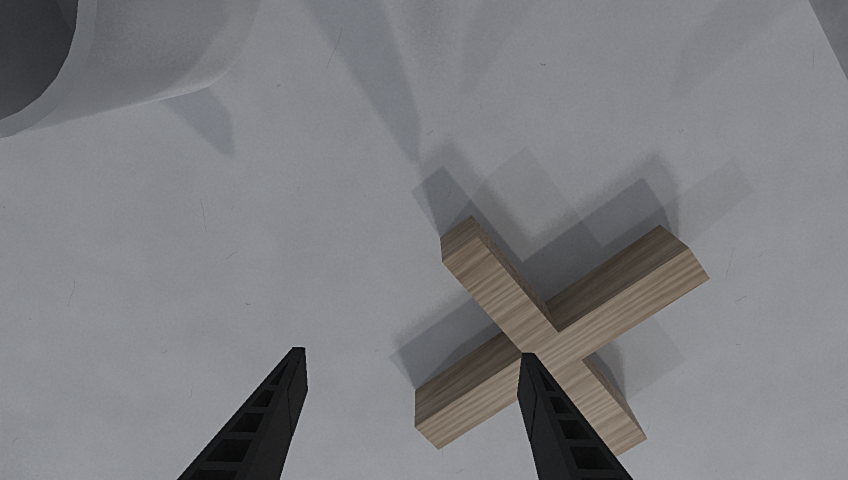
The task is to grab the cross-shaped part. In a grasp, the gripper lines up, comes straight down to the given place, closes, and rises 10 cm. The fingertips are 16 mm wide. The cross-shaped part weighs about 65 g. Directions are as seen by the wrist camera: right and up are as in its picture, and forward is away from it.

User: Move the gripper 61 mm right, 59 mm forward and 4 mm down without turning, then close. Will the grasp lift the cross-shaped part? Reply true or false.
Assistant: true
